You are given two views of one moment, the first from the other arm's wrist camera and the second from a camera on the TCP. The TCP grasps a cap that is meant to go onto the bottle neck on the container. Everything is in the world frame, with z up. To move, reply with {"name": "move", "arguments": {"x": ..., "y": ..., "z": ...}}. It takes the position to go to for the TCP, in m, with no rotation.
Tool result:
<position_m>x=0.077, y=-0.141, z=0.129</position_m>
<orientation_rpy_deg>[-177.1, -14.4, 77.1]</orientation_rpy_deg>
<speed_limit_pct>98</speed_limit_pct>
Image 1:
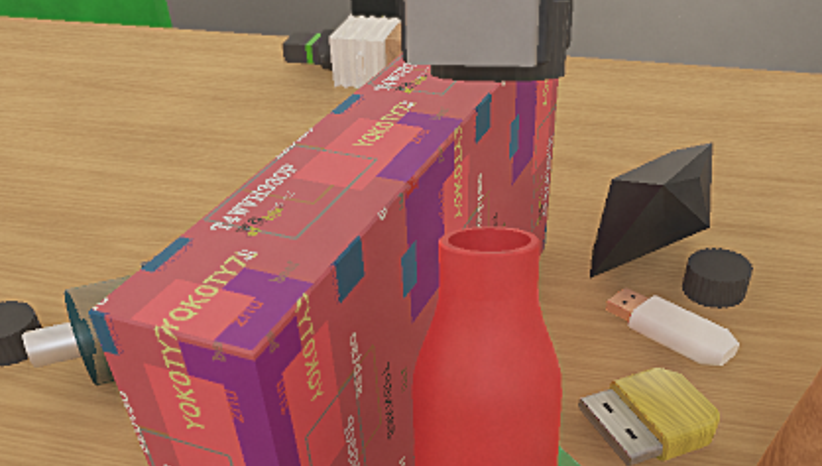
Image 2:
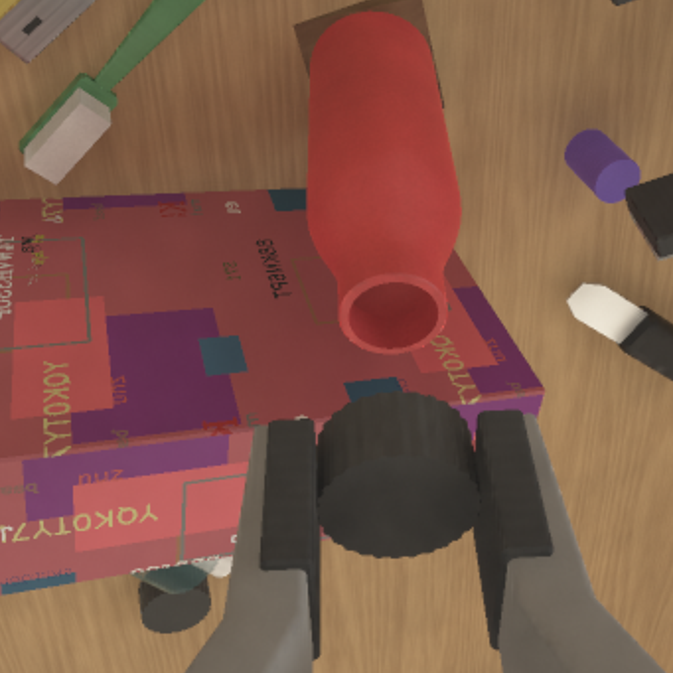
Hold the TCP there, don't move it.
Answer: {"name": "move", "arguments": {"x": 0.077, "y": -0.141, "z": 0.129}}
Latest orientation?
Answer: [-177.1, -14.4, 77.1]
